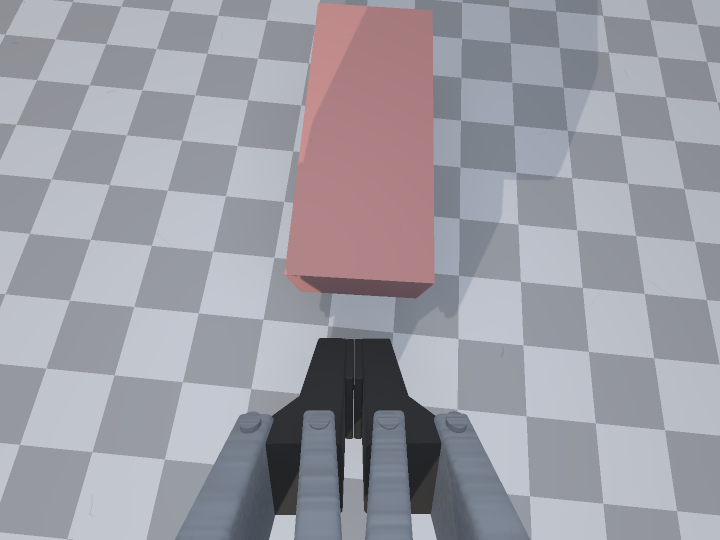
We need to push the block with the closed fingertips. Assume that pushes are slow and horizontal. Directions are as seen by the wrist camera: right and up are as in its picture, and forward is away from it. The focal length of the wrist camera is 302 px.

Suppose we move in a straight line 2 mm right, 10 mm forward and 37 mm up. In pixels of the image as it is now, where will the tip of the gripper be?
(361, 261)

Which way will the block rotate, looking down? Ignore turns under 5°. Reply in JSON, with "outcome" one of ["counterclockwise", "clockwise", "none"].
{"outcome": "none"}
